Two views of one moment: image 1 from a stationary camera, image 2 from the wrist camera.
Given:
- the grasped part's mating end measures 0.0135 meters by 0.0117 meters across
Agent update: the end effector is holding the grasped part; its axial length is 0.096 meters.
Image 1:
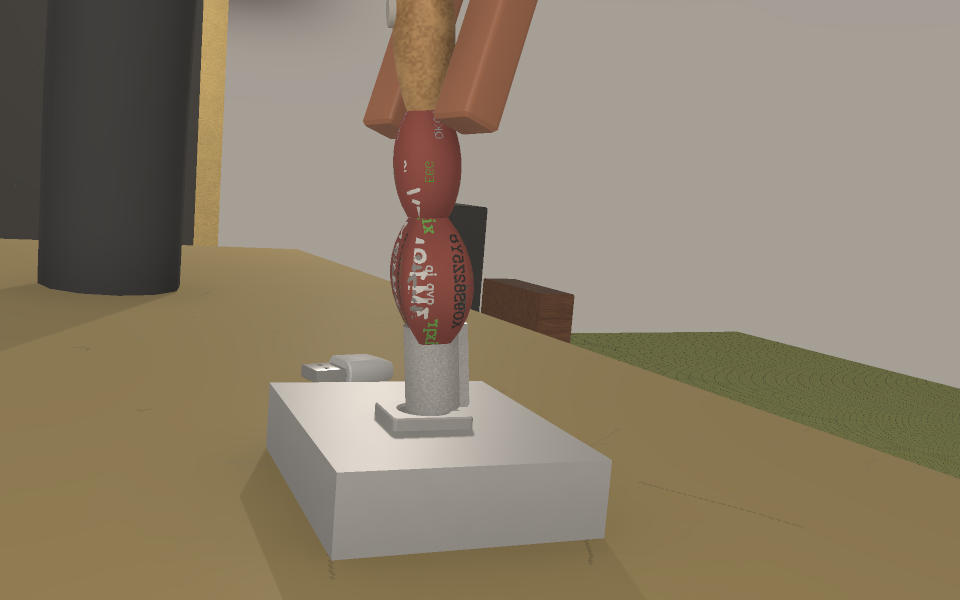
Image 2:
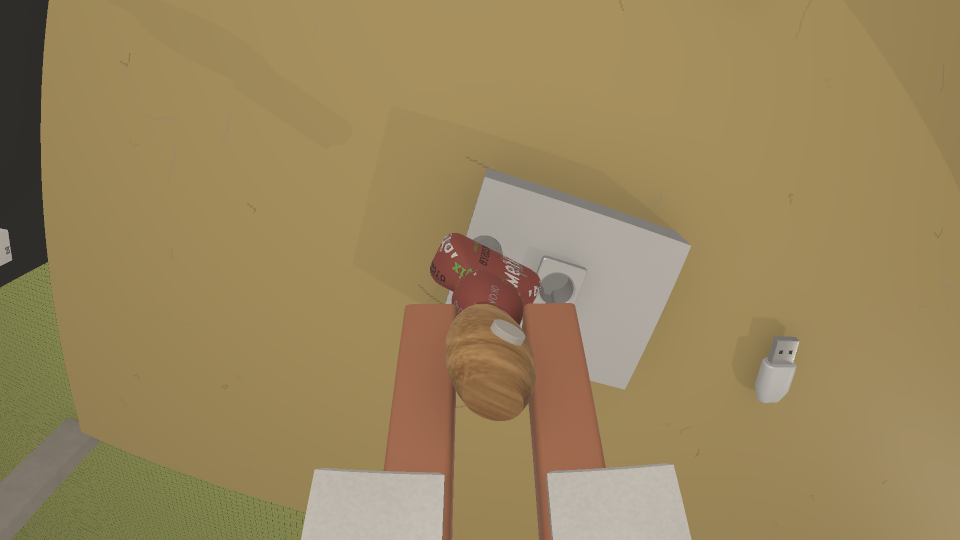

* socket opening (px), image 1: (423, 408)
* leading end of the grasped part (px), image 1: (432, 407)
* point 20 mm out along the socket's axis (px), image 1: (429, 329)
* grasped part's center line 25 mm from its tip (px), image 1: (430, 291)
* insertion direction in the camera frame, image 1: [-0.08, 0.99, 0.13]
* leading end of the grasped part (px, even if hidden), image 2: (484, 252)
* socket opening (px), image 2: (556, 290)
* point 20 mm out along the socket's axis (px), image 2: (561, 314)
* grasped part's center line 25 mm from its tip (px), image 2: (485, 273)
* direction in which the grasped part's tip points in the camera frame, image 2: [0.00, -0.27, 0.96]
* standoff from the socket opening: 8.1 mm
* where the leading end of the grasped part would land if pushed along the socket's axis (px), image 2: (485, 244)
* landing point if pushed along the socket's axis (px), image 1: (430, 443)
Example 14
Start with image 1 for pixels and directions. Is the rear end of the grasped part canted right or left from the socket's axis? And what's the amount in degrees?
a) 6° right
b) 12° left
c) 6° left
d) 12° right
c
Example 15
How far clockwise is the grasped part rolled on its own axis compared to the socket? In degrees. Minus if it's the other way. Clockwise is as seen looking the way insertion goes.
10
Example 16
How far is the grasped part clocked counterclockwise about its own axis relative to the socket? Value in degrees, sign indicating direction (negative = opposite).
-10
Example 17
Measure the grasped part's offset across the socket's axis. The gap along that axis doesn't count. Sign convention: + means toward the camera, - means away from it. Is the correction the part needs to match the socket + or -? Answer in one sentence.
The correction is -.
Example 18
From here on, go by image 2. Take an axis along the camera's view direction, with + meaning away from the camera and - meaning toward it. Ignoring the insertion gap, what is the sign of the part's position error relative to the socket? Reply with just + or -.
-
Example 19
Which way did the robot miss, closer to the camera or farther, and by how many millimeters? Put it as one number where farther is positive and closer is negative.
-18.5 mm
